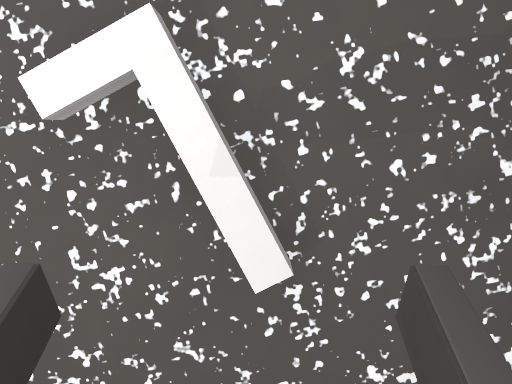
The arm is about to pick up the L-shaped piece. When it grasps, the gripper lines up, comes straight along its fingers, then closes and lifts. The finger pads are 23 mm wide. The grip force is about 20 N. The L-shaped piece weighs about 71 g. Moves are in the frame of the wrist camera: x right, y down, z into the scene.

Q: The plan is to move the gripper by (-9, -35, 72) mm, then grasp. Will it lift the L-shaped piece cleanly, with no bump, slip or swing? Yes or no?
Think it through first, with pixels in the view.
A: Open fingertips: (107, 182) and (329, 183)
Their height above the table: 11 mm
Way in: clear.
The fingers overlap it by 15 mm from their tips.
Width at the pads: 35 mm
Once gripped, the pads press on it head-on.
Weight: about 71 g
Center of mass: (177, 135)
The pads can hold that.
Answer: Yes
